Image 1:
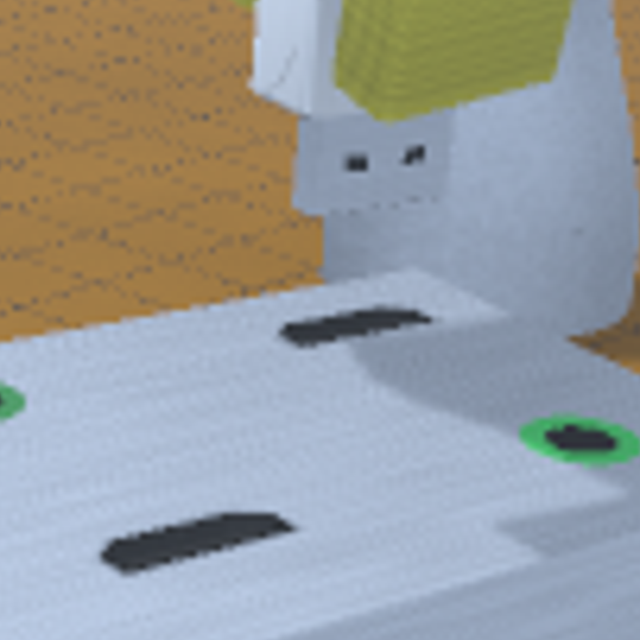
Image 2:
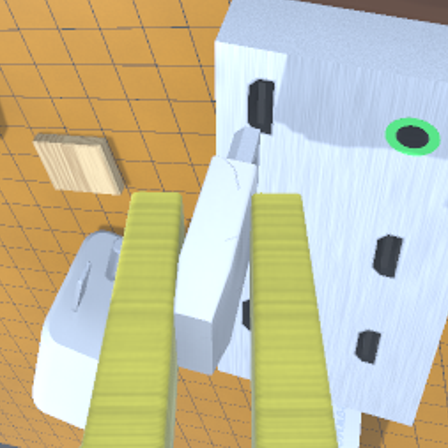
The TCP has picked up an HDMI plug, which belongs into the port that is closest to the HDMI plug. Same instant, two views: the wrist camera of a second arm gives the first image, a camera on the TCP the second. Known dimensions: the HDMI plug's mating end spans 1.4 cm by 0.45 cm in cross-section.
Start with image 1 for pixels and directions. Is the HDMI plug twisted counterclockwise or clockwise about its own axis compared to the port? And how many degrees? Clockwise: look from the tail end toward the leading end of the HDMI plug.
0 degrees

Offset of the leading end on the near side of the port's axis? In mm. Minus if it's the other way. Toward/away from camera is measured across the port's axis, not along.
0.0

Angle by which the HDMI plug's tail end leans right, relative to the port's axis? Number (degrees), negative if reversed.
0
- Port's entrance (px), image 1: [351, 324]
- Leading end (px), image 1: [363, 200]
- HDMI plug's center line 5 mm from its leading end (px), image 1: [368, 142]
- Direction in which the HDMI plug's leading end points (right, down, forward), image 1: [-0.16, 0.92, 0.36]
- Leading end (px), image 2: [247, 153]
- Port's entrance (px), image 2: [260, 106]
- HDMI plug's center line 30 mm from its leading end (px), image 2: [198, 326]
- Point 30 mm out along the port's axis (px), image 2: [217, 251]
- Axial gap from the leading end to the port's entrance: 11.1 mm
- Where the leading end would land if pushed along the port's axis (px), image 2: [260, 106]
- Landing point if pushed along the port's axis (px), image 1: [352, 325]
